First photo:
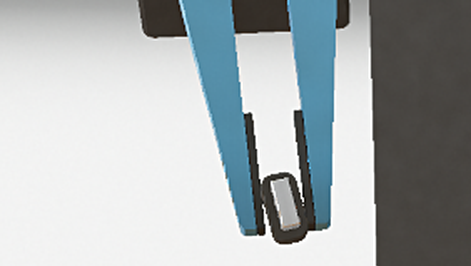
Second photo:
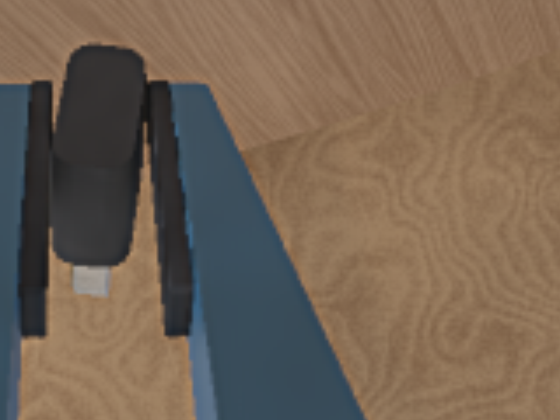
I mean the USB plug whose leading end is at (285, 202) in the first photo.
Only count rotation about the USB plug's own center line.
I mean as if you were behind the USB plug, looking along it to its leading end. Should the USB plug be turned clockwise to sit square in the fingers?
No

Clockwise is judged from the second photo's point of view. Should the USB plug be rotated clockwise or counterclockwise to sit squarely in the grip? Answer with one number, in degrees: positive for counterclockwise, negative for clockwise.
9

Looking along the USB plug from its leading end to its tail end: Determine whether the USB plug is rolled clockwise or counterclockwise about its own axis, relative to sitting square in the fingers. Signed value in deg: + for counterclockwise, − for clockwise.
9
